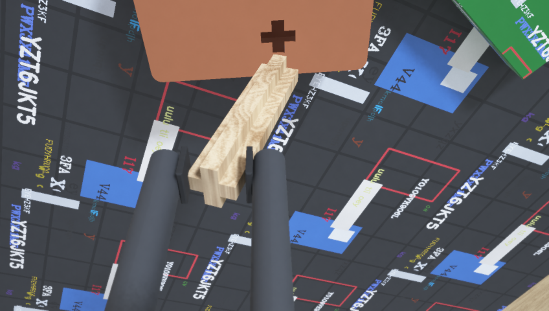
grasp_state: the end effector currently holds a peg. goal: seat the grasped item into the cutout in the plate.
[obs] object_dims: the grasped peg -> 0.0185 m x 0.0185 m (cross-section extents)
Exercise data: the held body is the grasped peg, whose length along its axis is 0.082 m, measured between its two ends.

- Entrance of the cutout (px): (278, 37)
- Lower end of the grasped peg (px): (279, 72)
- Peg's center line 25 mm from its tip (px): (263, 99)
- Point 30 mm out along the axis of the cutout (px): (282, 62)
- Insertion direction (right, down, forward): [-0.06, -0.63, 0.77]
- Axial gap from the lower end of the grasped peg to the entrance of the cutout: 32.4 mm
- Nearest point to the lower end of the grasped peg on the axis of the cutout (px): (283, 64)
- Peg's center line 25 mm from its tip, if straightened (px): (283, 99)
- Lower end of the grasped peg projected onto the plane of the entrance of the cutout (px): (275, 44)
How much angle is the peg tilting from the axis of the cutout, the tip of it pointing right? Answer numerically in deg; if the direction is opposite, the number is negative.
21
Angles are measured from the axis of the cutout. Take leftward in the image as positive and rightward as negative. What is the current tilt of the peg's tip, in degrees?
-21°
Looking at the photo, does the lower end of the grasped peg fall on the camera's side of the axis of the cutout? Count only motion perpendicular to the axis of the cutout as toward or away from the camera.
No
